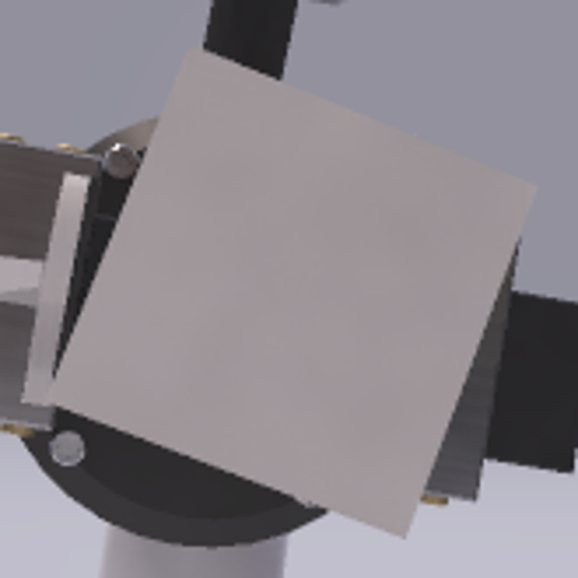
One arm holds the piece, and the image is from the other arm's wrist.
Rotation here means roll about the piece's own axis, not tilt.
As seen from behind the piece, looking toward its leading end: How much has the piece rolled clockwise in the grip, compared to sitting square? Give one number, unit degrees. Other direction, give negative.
-11
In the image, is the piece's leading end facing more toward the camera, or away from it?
Toward
